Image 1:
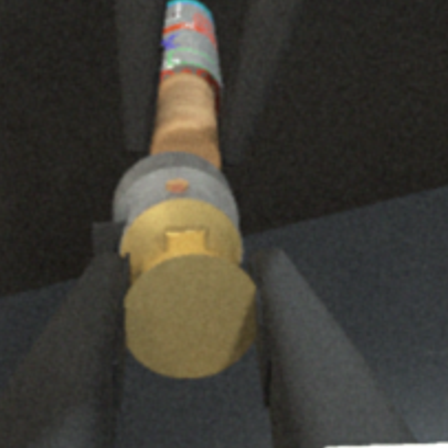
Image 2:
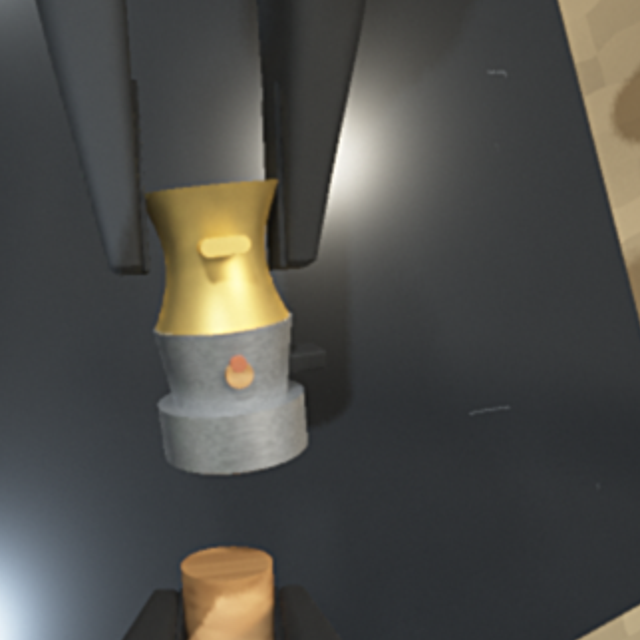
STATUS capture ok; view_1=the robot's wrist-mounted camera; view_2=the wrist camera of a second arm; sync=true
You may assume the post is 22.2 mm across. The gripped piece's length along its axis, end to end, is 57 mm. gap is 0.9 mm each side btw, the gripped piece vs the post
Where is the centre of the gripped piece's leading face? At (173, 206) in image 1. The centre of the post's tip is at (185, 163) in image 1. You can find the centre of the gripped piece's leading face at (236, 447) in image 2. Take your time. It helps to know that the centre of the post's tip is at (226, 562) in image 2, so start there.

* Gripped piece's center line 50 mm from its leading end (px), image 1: (188, 299)
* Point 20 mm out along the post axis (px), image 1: (185, 195)
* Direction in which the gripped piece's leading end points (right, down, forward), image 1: [-0.12, -0.27, 0.96]
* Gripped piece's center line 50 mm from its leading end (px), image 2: (211, 224)
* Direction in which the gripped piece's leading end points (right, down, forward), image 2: [0.10, 0.94, 0.32]
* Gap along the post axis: 28.5 mm
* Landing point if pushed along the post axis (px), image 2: (242, 563)
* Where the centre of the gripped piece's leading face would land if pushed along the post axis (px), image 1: (173, 159)
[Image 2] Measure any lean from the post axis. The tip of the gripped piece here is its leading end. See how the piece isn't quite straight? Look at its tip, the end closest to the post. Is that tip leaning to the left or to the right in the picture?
Right
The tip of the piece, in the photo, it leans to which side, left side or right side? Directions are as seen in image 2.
right
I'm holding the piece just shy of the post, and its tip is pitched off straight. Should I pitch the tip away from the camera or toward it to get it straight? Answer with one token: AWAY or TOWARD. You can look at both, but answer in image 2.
TOWARD
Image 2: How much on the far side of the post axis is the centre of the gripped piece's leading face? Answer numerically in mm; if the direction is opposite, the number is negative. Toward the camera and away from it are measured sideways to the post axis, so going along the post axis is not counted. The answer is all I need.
-0.9
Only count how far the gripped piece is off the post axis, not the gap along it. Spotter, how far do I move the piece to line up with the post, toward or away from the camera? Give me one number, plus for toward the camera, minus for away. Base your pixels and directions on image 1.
-1.4 mm
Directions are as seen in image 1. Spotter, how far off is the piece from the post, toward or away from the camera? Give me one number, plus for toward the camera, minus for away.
+1.4 mm
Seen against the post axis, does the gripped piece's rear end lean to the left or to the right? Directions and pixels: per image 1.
Right
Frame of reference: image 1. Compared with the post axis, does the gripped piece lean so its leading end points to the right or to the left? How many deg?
Left, 4°
